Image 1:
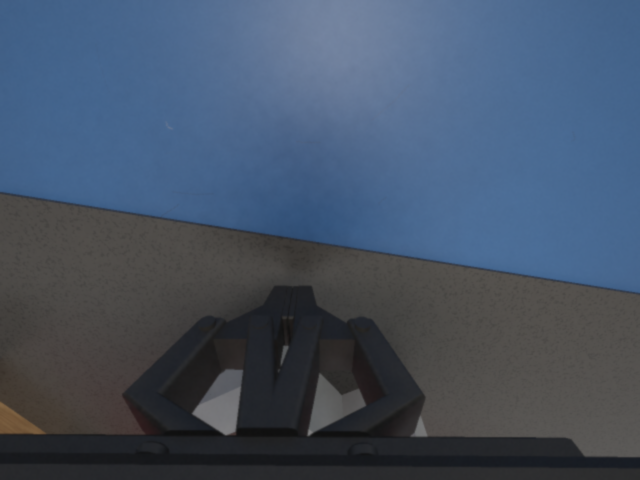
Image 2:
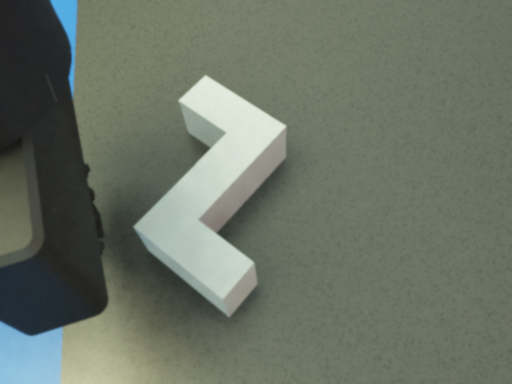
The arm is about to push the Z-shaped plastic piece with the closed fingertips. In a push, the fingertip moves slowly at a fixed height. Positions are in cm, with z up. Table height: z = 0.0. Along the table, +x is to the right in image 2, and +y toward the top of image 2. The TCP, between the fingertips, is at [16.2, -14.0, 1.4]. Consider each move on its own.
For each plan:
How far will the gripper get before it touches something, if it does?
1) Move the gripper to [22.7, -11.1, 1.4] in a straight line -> About 2.1 cm
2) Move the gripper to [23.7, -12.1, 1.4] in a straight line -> About 1.8 cm
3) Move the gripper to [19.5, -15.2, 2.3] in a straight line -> About 2.4 cm
